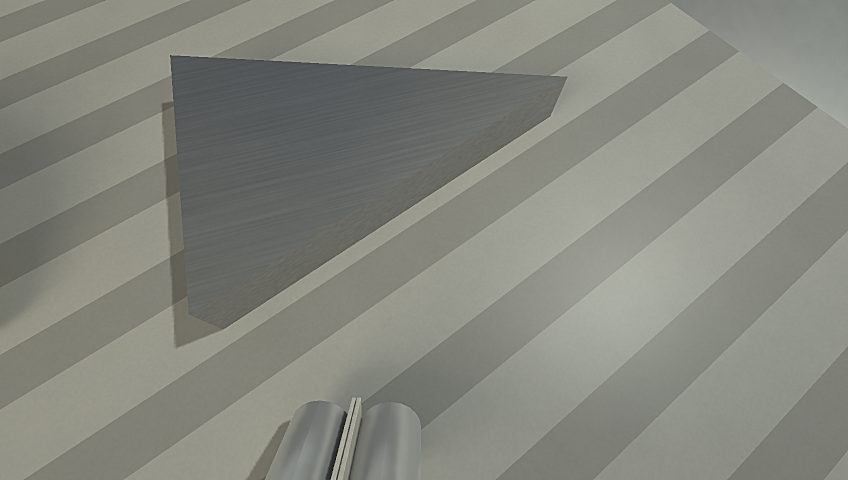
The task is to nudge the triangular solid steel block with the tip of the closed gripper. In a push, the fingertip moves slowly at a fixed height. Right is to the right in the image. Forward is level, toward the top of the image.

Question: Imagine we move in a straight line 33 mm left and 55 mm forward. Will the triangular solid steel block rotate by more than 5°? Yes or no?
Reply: Yes

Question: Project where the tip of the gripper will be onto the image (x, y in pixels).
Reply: [236, 181]

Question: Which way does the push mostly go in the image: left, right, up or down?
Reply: up
